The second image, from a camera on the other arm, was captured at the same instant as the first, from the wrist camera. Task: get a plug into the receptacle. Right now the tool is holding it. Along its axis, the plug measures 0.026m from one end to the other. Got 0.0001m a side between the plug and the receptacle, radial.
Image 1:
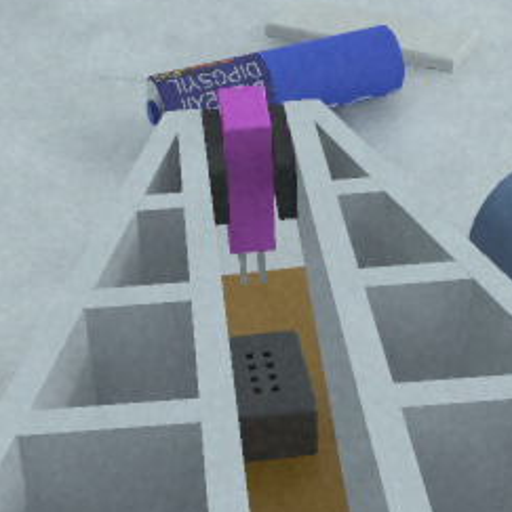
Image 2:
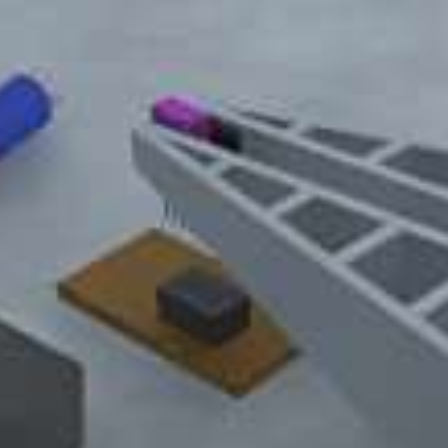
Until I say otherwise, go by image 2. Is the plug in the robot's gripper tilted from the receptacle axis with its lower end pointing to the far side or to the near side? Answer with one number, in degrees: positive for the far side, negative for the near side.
0

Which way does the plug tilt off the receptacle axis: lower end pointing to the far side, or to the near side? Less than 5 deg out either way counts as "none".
none

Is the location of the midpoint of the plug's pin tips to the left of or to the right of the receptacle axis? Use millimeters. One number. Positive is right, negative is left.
-4

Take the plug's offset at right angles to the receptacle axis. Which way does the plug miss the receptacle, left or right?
left

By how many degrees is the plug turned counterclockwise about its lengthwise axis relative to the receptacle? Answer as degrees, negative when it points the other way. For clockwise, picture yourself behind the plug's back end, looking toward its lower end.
-3

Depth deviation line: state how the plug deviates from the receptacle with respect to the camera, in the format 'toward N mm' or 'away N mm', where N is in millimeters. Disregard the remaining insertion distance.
away 4 mm

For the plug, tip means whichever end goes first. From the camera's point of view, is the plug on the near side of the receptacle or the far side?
The far side.
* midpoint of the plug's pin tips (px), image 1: (251, 266)
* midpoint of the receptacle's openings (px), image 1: (262, 371)
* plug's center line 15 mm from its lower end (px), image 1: (246, 175)
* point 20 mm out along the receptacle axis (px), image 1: (256, 257)
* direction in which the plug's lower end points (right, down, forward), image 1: [0.09, 0.83, 0.55]
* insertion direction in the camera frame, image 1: [0.09, 0.83, 0.56]
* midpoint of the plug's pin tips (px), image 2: (183, 222)
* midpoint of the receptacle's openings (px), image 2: (203, 289)
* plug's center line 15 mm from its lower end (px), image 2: (181, 158)
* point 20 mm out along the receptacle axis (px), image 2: (202, 209)
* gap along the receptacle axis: 15 mm
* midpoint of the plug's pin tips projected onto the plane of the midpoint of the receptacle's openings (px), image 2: (184, 280)
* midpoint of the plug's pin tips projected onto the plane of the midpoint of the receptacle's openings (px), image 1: (255, 347)
